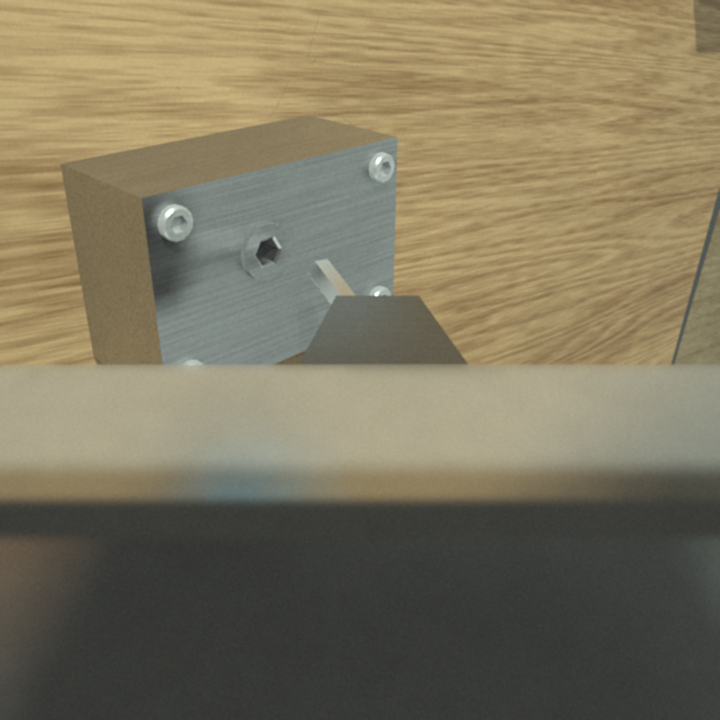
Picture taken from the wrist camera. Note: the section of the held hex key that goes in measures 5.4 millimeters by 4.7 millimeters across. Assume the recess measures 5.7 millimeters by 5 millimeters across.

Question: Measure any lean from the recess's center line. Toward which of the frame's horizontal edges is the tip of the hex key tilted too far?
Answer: Toward the top edge
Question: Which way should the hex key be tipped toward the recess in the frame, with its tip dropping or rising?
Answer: dropping
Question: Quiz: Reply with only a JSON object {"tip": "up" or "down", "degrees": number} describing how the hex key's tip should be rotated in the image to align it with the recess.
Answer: {"tip": "down", "degrees": 19}
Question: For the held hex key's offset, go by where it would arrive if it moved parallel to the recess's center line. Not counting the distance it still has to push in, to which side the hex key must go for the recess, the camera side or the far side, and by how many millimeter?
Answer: To the camera side, 7.9 mm.
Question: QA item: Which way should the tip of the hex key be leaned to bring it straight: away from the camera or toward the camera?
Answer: The tip should be leaned 10° toward the camera.
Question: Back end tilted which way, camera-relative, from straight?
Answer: Toward the camera.
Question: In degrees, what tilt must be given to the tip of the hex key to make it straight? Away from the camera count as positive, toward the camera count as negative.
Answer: -10°
